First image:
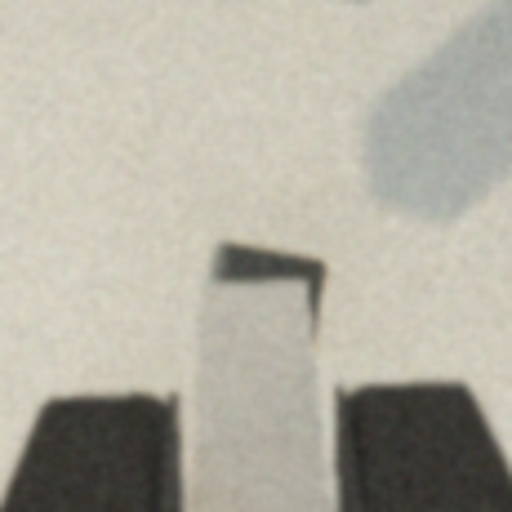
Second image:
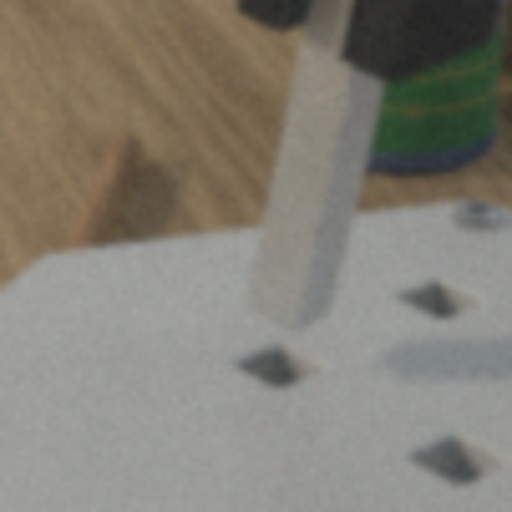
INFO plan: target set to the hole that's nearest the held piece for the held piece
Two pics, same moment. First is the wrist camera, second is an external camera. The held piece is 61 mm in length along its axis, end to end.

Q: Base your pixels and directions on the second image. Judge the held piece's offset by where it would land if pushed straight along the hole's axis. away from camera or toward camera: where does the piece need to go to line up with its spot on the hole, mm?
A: toward camera, 0.7 mm
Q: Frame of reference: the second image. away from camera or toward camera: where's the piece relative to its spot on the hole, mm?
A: away from camera, 0.7 mm
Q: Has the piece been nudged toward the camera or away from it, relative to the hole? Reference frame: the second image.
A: Away from it
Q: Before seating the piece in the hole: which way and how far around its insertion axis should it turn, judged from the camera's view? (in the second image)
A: clockwise 10°
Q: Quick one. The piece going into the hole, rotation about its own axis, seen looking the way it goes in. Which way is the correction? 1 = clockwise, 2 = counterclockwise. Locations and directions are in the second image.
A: 1
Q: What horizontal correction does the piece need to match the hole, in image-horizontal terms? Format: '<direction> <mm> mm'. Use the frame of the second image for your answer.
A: left 0.8 mm
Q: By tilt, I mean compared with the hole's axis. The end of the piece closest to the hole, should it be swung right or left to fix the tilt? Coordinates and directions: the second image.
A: It should be swung right.
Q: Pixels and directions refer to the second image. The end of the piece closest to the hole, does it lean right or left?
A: It leans left.
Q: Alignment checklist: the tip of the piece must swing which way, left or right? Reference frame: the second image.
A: right
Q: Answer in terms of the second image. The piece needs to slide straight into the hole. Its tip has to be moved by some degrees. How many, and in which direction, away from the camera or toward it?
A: 4 degrees, toward the camera.
